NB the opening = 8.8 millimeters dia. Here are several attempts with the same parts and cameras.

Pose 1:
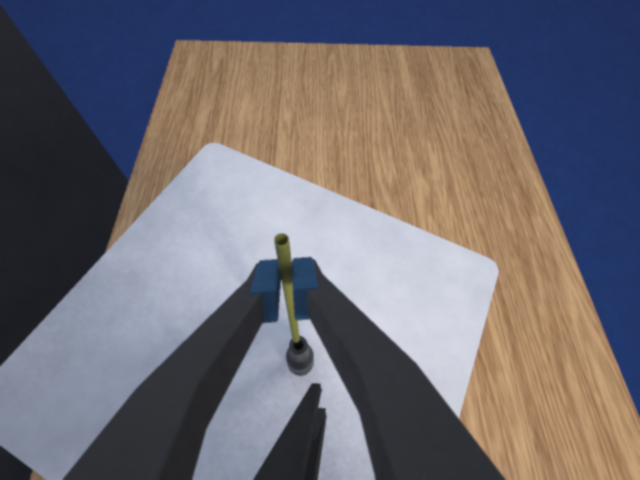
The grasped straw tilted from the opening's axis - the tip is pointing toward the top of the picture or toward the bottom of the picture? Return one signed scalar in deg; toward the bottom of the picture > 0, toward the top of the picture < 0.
0
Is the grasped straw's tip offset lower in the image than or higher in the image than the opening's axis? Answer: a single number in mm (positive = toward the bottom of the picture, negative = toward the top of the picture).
-4.2
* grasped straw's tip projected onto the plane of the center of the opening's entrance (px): (296, 339)

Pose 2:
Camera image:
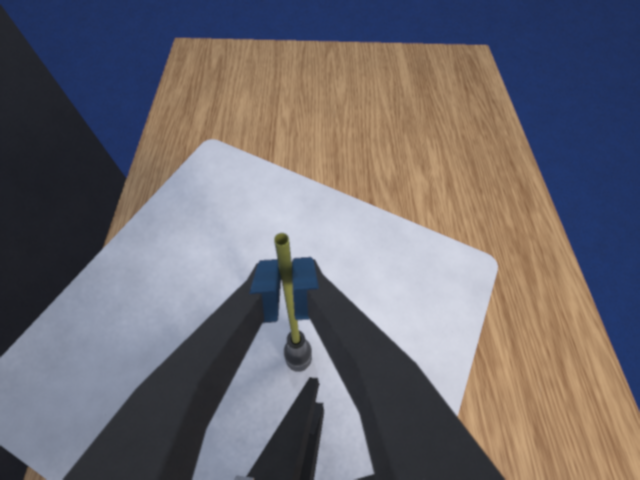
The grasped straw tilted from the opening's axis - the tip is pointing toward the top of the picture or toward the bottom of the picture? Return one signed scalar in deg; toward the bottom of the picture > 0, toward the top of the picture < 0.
0
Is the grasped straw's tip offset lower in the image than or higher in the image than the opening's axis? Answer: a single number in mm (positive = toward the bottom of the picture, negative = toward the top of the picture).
0.0
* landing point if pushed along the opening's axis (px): (295, 339)

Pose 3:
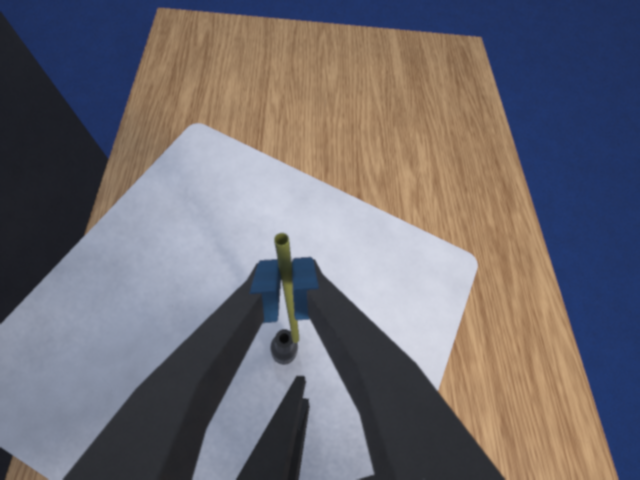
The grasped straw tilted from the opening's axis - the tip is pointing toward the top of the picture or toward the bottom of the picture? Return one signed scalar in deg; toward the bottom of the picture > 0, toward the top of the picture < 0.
4
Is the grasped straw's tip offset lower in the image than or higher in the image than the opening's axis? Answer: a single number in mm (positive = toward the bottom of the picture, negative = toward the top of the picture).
1.9
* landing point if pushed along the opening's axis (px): (295, 340)

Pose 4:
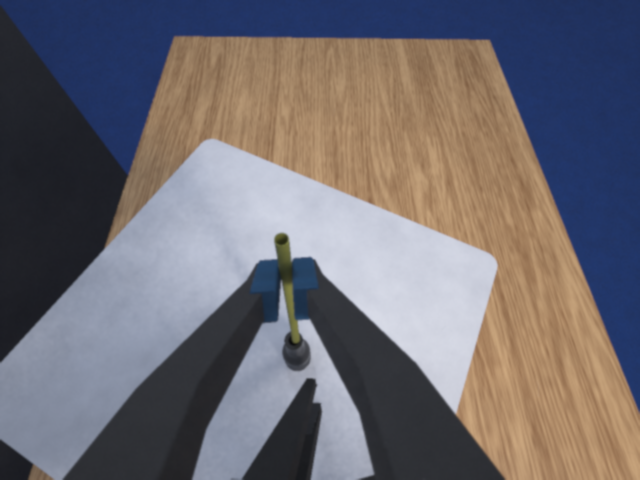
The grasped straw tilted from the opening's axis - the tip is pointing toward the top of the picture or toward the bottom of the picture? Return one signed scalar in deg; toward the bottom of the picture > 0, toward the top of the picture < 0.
1
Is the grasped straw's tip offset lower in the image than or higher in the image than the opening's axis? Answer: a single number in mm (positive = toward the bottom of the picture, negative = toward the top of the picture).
-0.3
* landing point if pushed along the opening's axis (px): (296, 339)

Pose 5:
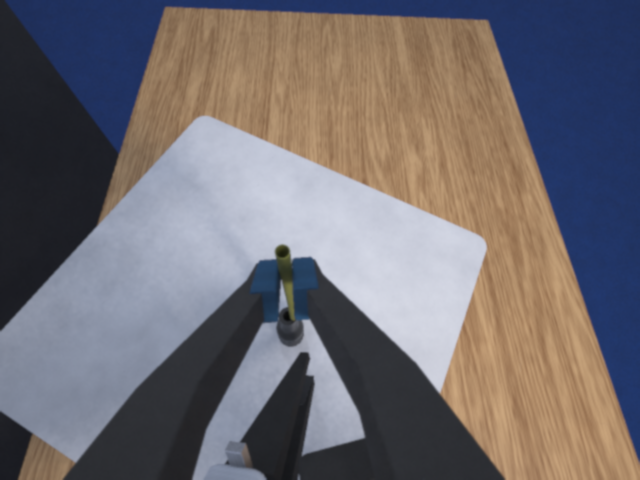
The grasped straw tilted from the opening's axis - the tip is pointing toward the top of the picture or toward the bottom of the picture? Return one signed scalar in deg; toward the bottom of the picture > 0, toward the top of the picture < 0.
-4
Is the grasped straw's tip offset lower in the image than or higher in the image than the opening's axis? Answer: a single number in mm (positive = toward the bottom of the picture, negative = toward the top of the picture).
1.0
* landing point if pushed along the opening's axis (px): (294, 317)

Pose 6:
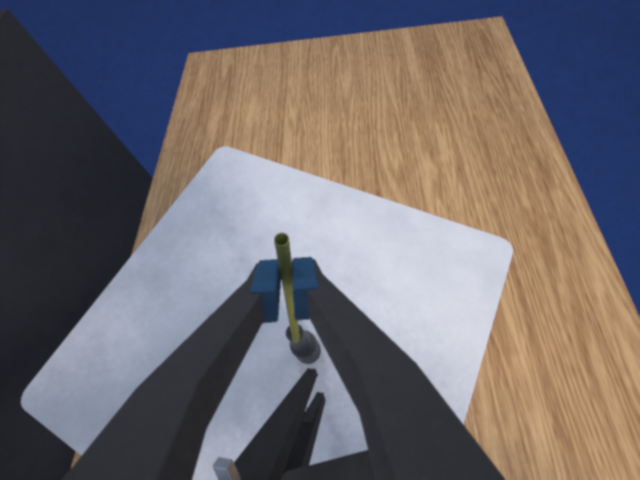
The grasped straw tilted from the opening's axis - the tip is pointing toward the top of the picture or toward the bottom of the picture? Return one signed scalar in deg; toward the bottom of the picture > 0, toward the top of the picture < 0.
1
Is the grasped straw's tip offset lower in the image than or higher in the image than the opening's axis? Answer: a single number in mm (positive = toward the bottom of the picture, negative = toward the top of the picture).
7.7
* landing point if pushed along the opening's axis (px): (297, 341)

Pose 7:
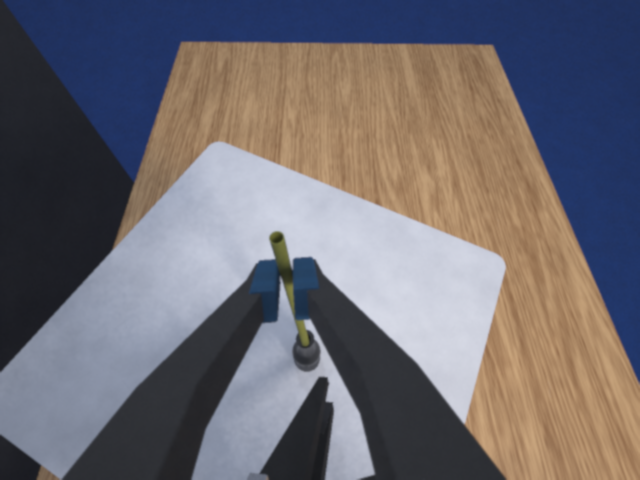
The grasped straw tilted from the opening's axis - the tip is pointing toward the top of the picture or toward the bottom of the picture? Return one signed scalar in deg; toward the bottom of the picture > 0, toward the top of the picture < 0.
1
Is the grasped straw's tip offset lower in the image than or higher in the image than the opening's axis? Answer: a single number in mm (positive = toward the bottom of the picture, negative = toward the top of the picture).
3.2
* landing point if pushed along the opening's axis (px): (305, 342)

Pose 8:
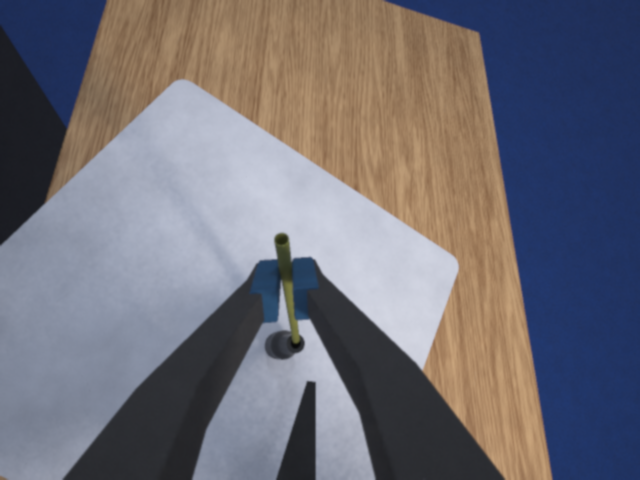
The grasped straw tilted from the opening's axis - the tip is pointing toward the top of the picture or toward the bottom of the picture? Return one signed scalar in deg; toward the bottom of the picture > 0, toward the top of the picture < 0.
11
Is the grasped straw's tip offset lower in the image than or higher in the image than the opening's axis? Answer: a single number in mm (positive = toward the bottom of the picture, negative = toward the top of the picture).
-3.3
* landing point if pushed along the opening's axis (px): (295, 339)
